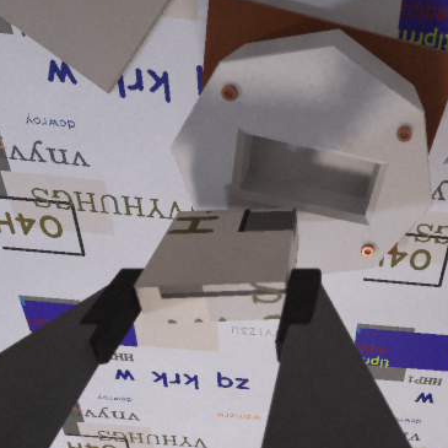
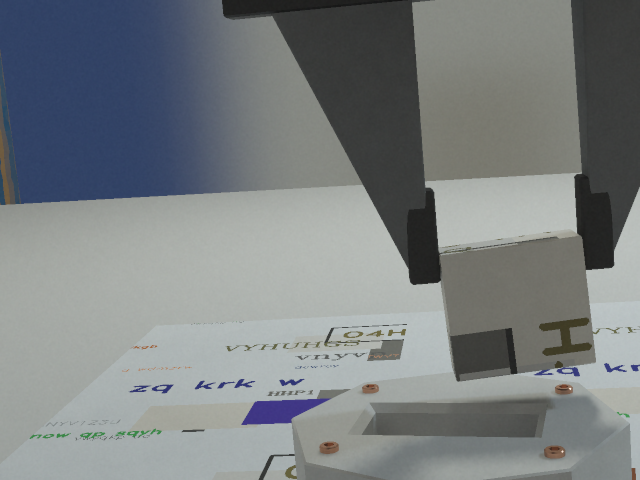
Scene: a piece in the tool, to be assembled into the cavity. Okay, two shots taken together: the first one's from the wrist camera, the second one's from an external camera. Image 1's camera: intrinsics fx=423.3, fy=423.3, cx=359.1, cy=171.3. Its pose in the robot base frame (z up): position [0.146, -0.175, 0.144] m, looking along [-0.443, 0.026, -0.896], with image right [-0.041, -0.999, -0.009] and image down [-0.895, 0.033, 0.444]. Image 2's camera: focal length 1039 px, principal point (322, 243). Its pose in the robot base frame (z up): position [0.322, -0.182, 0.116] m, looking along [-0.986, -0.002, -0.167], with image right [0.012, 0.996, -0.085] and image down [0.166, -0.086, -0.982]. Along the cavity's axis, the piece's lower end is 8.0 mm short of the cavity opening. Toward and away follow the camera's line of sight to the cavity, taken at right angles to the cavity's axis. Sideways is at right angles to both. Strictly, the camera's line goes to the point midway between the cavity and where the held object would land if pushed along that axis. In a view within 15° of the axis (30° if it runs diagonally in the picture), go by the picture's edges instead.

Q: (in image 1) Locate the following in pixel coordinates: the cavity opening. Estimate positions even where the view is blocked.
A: (307, 179)
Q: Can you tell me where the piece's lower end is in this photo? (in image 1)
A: (240, 226)
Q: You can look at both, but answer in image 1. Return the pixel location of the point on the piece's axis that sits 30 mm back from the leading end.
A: (215, 300)
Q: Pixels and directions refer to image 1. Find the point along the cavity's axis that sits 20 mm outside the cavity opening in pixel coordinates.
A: (298, 215)
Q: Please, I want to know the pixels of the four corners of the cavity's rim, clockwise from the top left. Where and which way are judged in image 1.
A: (244, 136), (380, 167), (365, 219), (237, 191)
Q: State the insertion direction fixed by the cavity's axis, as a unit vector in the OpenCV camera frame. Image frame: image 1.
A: [0.01, -0.44, 0.90]
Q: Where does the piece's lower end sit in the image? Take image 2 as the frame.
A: (522, 366)
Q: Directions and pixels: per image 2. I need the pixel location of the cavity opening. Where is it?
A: (449, 418)
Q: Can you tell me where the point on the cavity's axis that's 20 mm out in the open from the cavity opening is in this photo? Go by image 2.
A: (443, 336)
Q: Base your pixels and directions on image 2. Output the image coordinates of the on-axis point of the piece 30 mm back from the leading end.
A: (507, 245)
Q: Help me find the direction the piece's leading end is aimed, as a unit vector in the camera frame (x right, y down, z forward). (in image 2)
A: [0.15, 0.98, 0.15]
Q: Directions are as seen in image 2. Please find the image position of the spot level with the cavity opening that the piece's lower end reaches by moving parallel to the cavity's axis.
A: (524, 397)
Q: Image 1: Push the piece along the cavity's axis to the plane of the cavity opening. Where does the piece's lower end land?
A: (247, 211)
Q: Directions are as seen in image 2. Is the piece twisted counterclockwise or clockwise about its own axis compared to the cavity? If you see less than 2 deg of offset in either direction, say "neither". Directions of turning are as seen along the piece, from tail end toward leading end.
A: counterclockwise
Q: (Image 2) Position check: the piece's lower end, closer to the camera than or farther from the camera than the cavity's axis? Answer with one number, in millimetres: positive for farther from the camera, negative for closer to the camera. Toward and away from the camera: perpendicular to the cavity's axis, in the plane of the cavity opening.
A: 13.2
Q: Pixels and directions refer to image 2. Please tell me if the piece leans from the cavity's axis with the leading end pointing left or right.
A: right
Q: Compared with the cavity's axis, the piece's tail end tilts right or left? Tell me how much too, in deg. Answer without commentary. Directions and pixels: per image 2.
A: left, 4 deg
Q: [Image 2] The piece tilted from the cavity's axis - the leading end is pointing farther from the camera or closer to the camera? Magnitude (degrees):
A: closer, 1 deg
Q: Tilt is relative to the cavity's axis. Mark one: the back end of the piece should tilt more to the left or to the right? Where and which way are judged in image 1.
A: left
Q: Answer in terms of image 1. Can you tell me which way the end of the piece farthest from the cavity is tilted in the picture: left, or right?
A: Right
